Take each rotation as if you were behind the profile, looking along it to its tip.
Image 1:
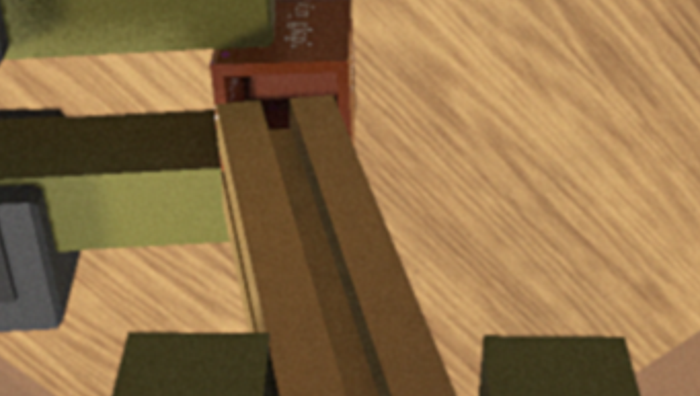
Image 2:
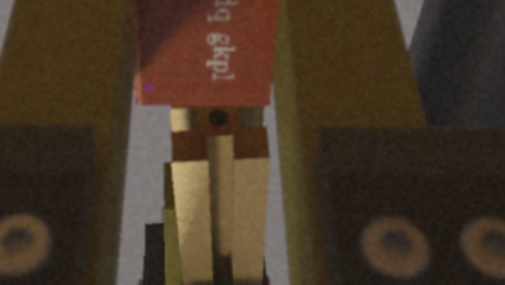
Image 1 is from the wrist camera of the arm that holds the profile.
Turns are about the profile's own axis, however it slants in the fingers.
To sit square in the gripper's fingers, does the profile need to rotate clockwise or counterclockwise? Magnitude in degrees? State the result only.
0°
